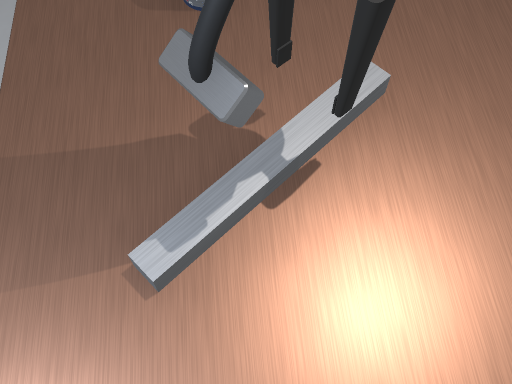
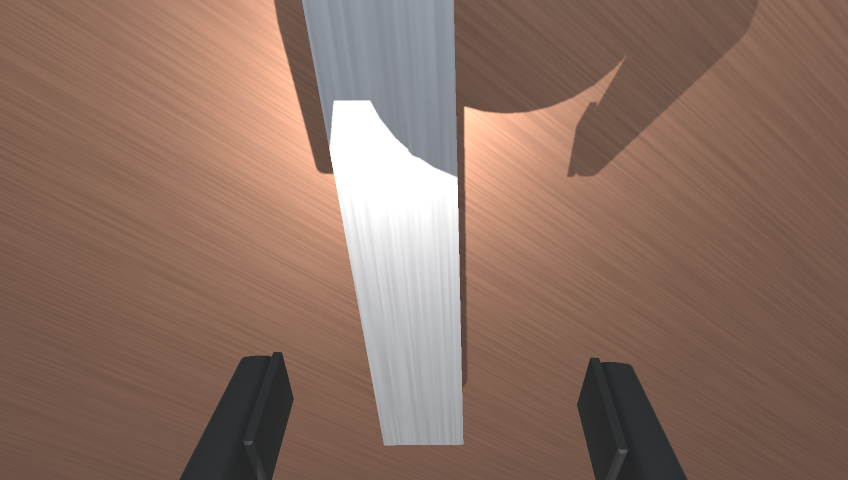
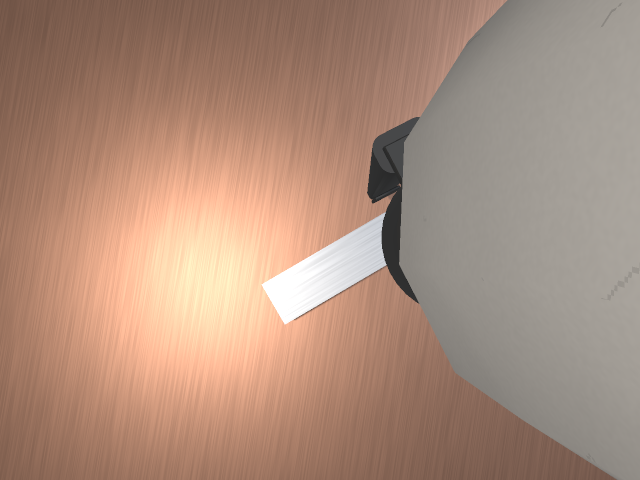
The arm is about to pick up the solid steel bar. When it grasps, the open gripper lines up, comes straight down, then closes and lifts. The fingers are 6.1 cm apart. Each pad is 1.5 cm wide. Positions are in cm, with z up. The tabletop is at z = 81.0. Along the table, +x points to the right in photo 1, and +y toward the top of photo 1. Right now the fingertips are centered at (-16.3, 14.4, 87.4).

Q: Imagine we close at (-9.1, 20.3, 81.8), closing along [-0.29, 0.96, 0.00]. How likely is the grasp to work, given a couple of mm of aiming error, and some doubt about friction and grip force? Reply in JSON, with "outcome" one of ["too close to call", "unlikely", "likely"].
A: {"outcome": "unlikely"}
